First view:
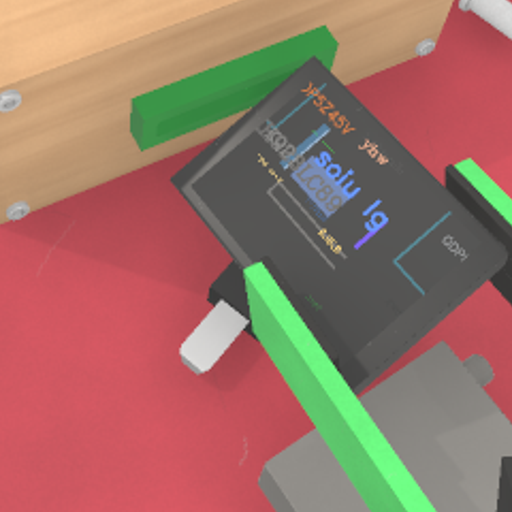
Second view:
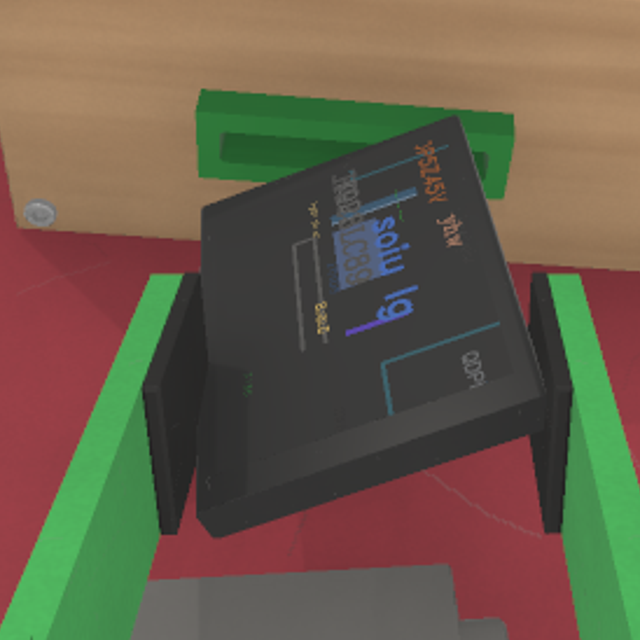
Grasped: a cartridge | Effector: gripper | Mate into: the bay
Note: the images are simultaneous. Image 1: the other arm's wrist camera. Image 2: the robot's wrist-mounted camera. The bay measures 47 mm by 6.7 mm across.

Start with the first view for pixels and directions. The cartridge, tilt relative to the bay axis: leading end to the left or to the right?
Left
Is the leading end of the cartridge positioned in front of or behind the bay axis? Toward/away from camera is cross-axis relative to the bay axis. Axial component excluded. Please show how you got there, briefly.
The first view: leading end at (245, 121), bay at (241, 97)
The second view: leading end at (333, 174), bay at (354, 157)
Let g be the gap along the axis, d the offset away from the first view's camera, and s the offset to the right in the first view
s ≈ -2.3 mm
In the first view it looks 5.4 mm out along the axis: 0.9 g + 0.44 d = 5.4
In the second view it looks 3.1 mm out along the axis: 0.62 g + 0.73 d - 0.3 s = 3.1
Solving: g = 7.5 mm, d = -3.1 mm
Answer: In front
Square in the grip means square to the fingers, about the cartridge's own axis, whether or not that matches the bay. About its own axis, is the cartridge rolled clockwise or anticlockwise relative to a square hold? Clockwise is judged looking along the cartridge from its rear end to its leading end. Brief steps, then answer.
Across its leading end, its midline runs from (172, 183) to (316, 59)
Square in the fingers, that would run from (166, 169) to (319, 75)
So it's rolled about 19° anticlockwise
Answer: Anticlockwise
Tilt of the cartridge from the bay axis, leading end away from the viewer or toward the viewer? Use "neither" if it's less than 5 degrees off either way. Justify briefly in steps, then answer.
If it were straight, the cartridge would be seen about 65° from end-on
It's seen about 64° from end-on
Its rear end leans 65 - 64 = 1° toward the viewer, so its leading end points away from the viewer
Answer: neither
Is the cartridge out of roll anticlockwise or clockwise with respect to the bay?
Anticlockwise
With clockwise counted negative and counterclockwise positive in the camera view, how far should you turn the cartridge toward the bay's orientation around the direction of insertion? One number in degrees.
-24°
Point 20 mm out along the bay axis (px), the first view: (281, 160)
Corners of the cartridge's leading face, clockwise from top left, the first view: (168, 179), (314, 54), (319, 64), (176, 187)
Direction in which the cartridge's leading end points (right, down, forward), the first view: [-0.56, -0.61, 0.57]
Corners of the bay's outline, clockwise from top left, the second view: (218, 131), (490, 152), (485, 182), (219, 162)
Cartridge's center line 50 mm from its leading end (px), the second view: (363, 386)
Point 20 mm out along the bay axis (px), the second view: (349, 233)
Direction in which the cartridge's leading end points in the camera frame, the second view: [-0.14, -0.61, 0.78]
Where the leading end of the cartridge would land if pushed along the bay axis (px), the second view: (336, 147)
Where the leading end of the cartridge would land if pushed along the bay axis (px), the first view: (230, 97)
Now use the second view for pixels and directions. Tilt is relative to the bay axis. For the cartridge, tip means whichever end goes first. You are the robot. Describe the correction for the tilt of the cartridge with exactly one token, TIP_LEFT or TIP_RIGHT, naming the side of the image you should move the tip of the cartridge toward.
TIP_RIGHT
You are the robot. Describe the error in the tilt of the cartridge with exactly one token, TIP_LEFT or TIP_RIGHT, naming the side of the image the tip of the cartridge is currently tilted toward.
TIP_LEFT
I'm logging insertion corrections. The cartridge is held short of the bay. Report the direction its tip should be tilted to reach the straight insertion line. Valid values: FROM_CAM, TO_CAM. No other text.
TO_CAM
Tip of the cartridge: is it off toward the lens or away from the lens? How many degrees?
Away from the lens, 5°
